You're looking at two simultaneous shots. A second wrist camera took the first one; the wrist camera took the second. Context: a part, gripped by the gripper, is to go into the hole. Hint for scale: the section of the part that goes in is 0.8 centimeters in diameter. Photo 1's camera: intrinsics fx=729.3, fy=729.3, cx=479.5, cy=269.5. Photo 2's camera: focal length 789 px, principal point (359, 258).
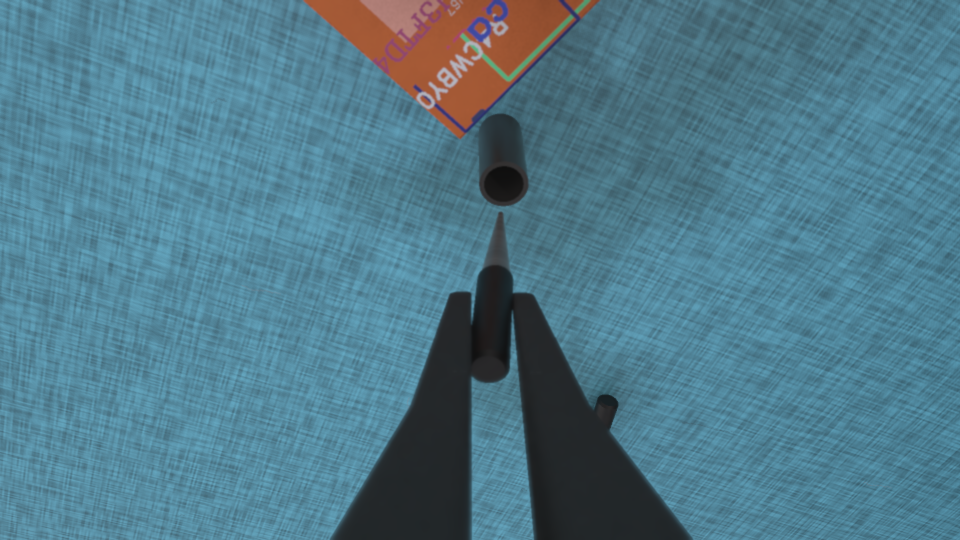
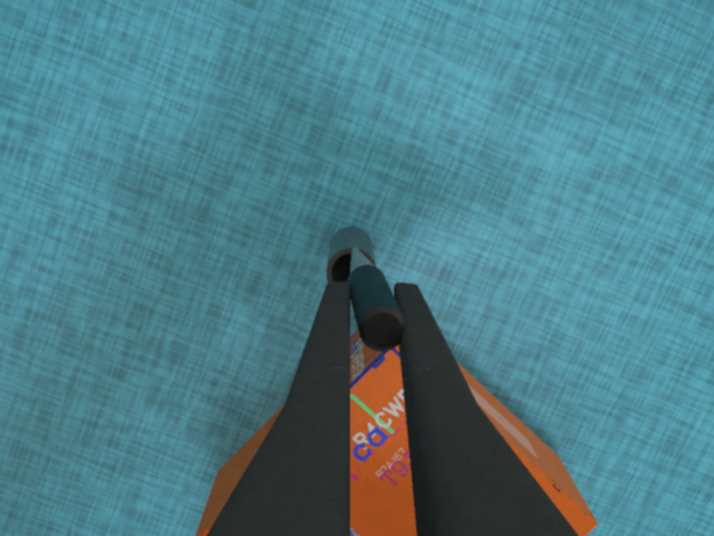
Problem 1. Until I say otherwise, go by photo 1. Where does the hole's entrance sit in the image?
(503, 184)

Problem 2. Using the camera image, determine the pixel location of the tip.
(500, 213)

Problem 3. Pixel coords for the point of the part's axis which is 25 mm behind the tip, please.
(497, 256)

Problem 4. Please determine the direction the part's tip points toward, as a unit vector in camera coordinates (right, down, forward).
[0.06, -0.52, 0.85]

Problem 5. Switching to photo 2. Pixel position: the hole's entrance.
(351, 273)

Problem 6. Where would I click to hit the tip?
(354, 249)

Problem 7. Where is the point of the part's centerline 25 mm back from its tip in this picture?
(362, 271)

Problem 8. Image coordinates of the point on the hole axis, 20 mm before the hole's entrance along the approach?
(351, 289)

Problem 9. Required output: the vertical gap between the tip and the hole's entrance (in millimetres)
4.1

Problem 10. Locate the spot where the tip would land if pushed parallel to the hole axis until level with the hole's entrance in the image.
(354, 247)

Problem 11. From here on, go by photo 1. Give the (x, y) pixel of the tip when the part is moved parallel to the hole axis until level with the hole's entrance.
(500, 207)

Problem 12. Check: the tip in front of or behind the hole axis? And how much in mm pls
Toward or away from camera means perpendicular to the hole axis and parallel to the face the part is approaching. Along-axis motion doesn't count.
7.4 mm behind

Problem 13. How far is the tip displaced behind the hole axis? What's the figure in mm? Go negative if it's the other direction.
7.4

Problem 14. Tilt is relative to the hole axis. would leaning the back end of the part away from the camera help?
yes
